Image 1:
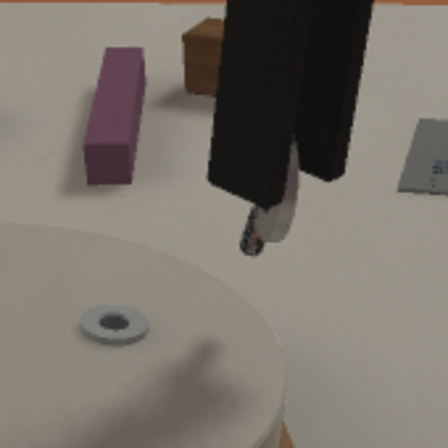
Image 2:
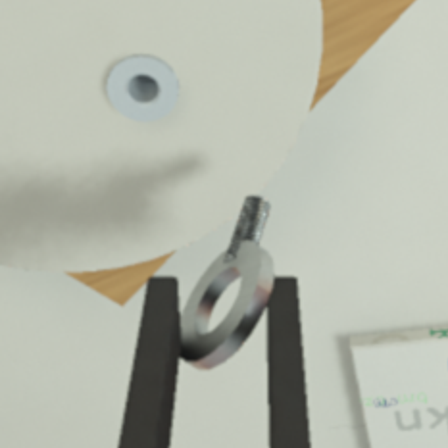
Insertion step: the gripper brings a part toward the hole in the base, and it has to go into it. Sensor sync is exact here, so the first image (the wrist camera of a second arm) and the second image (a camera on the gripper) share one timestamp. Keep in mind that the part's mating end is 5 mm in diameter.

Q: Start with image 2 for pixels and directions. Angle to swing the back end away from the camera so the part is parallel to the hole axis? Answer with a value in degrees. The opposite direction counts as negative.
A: -25
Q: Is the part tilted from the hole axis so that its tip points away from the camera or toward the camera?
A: Toward
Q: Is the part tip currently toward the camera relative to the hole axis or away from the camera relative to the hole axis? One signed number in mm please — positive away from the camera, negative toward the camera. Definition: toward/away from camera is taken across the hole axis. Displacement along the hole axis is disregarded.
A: +11.9
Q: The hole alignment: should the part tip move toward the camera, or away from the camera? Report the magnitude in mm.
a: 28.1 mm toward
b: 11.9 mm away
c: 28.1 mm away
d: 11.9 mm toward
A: d
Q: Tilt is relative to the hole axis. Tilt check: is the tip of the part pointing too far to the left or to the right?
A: right
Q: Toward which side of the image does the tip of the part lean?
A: Right
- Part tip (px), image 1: [250, 247]
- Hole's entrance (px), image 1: [114, 321]
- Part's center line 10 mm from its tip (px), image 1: [262, 216]
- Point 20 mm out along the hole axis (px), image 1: [120, 229]
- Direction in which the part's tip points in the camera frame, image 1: [-0.27, 0.53, 0.80]
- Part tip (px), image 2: [258, 202]
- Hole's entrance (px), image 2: [142, 90]
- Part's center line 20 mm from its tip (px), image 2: [225, 300]
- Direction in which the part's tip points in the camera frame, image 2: [0.27, -0.76, 0.59]
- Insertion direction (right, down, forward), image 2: [0.00, -0.50, 0.87]
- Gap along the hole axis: 15.3 mm
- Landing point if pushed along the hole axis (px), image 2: [257, 158]
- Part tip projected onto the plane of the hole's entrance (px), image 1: [242, 314]
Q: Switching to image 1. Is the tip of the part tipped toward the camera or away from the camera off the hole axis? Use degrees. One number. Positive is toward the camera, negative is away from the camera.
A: -27
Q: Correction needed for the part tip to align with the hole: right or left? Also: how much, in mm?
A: 25.0 mm left
